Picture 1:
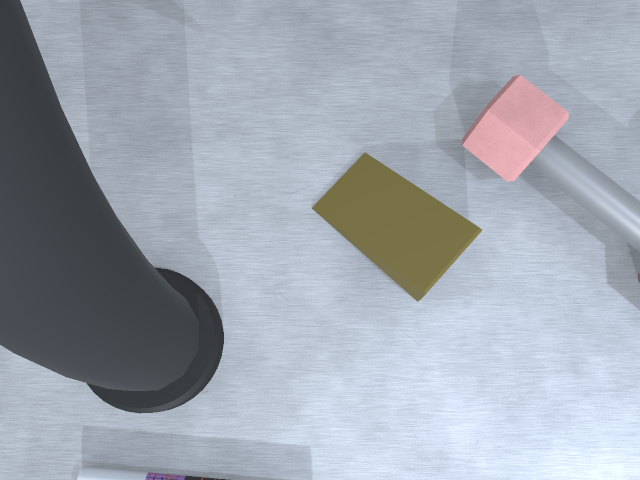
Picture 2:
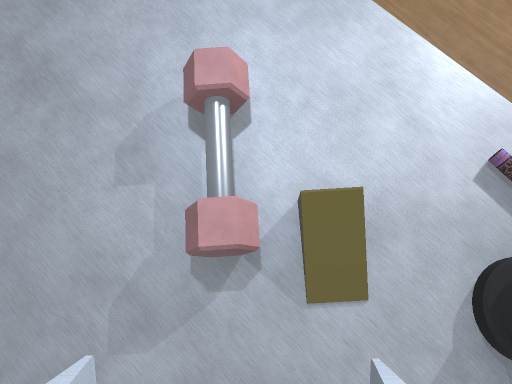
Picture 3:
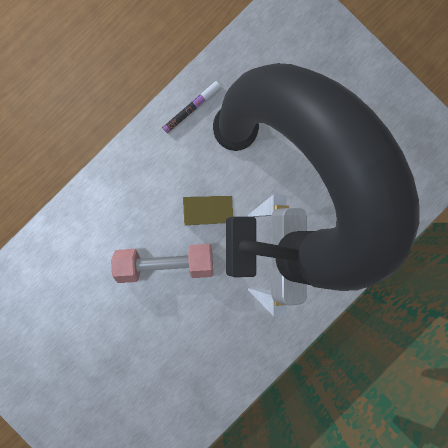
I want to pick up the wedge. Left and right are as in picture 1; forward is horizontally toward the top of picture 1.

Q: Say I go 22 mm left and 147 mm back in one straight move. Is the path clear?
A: Yes.
